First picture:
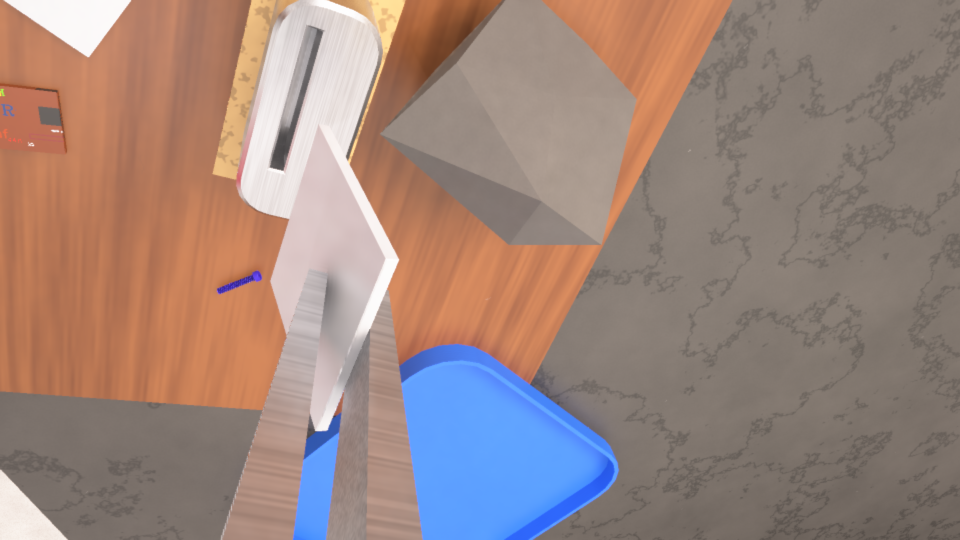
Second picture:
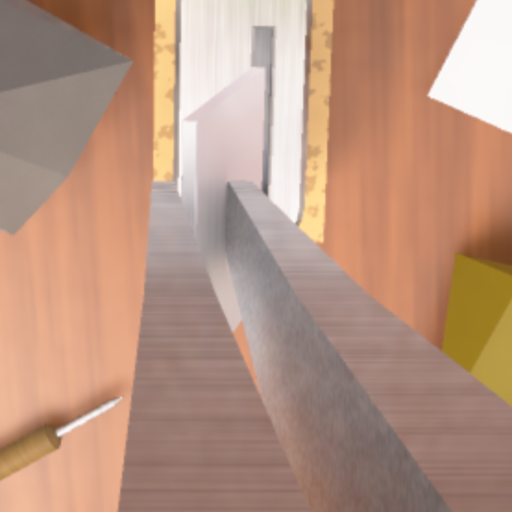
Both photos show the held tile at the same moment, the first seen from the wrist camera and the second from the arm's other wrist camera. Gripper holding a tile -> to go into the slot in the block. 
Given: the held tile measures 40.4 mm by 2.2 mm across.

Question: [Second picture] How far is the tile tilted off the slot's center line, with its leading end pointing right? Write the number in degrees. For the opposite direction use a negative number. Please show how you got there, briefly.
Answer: Leading end at [255, 182]
30 mm back along its center line: [212, 232]
If it were straight, that would be at [257, 236]
The difference has a component of 45.2 px left
At about 6.7 px/mm, that's 45.2 / 6.7 = 6.7 mm
Its rear end leans asin(6.7 / 30) = 13° that way, so its leading end points right
Answer: 13
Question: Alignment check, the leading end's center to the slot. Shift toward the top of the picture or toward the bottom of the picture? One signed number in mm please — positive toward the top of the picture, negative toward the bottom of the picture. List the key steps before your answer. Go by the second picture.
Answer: Leading end at [255, 182], slot at [260, 126]
Gap along the axis ≈ 50.4 mm
Pushed straight in, it lands at [254, 118]
Its miss has a component of 8.6 px toward the top of the picture
Scale that way ≈ 4.59 px/mm
Offset = 8.6 / 4.59 = 1.9 mm
Answer: -1.9
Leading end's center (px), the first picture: [297, 208]
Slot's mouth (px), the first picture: [295, 104]
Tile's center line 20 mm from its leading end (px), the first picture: [320, 266]
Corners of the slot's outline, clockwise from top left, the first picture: [308, 27], [323, 32], [283, 172], [269, 168]
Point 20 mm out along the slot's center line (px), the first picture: [294, 136]
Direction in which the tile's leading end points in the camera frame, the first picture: [-0.40, -0.63, 0.67]
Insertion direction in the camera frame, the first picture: [-0.21, -0.59, 0.78]
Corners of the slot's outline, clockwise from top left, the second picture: [254, 28], [273, 28], [267, 221], [249, 221]
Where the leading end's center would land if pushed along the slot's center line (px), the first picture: [298, 112]
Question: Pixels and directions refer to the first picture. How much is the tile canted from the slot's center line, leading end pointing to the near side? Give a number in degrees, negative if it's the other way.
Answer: 3
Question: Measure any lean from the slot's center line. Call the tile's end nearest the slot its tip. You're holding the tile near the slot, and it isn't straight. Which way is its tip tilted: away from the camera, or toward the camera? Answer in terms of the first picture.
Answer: toward
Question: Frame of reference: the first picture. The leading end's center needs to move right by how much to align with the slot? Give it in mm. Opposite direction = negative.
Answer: -1.0
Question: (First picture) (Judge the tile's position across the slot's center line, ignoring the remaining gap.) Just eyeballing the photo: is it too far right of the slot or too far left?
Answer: It's too far right.
